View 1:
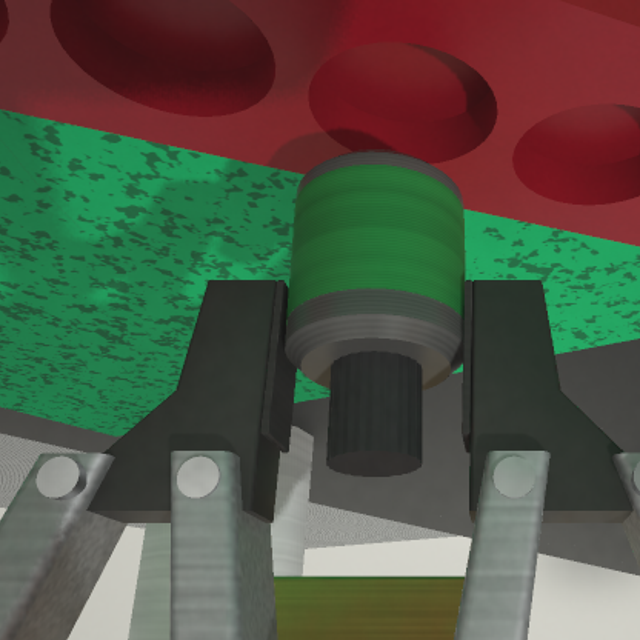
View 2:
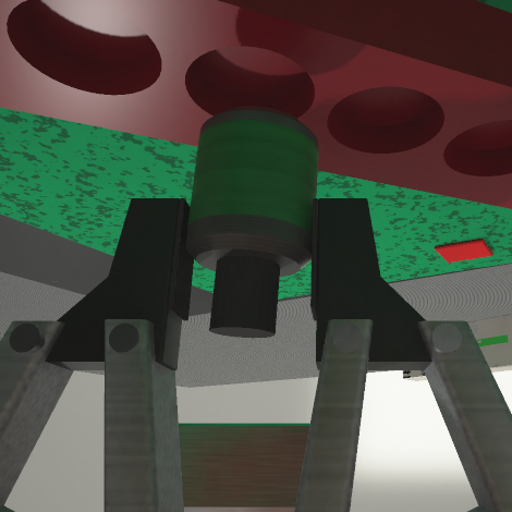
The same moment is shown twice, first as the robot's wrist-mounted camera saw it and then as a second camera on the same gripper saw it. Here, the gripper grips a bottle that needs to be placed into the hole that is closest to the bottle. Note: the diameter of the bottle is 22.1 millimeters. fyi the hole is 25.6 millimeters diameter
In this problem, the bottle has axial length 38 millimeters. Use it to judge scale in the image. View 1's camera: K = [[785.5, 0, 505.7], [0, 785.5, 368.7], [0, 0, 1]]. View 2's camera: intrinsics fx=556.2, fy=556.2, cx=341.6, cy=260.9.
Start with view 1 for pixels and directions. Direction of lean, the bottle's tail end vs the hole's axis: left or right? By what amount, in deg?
right, 2°
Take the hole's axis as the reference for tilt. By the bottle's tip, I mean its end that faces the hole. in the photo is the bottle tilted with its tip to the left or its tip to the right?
left
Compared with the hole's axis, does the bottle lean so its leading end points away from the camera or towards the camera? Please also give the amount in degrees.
away, 3°
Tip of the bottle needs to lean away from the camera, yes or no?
No
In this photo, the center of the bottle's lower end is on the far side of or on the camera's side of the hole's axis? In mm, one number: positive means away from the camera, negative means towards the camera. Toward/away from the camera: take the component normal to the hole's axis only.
3.1
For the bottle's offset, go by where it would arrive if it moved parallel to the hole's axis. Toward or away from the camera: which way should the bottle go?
Toward the camera
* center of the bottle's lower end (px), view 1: (381, 192)
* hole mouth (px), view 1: (404, 110)
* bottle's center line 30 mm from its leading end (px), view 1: (376, 400)
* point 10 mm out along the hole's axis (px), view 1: (400, 173)
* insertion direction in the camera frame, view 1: [0.00, -0.94, 0.34]
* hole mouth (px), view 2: (251, 90)
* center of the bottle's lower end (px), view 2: (261, 132)
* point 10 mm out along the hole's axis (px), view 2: (248, 134)
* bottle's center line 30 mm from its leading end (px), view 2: (246, 287)
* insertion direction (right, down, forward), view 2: [0.00, -0.94, 0.34]
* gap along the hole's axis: 11.3 mm
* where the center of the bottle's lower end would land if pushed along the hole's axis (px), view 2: (263, 82)
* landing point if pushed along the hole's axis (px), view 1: (385, 122)
